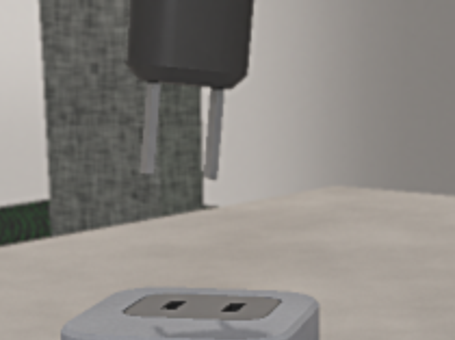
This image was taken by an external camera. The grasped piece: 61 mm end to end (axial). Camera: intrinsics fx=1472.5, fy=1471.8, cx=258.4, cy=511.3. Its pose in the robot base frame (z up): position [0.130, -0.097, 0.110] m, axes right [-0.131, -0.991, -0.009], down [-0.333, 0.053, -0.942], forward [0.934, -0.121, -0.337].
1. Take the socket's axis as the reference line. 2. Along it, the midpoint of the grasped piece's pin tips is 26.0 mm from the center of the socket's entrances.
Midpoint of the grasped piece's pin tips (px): (178, 176)
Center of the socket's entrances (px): (203, 306)
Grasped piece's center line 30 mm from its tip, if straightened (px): (174, 16)
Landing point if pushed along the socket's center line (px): (182, 307)
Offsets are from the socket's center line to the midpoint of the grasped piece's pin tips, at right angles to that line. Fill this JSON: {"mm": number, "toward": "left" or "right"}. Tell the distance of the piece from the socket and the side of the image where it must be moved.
{"mm": 4.3, "toward": "right"}
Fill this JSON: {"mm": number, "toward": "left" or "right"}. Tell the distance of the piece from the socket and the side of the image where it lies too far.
{"mm": 4.3, "toward": "left"}
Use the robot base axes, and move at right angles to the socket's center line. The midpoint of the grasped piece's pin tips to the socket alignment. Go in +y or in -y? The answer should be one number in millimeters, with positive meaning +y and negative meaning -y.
-4.3
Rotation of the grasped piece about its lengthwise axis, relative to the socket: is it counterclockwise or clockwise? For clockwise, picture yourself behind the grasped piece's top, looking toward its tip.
Counterclockwise
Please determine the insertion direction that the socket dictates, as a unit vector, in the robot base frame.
[0.00, 0.00, -1.00]
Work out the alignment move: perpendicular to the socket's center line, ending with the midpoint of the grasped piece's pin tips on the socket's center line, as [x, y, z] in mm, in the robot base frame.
[0.1, -4.3, 0.0]
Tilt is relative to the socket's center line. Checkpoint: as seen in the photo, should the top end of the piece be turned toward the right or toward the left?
left
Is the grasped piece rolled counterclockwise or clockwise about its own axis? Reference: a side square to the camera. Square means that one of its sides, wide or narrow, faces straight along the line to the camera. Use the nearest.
Counterclockwise
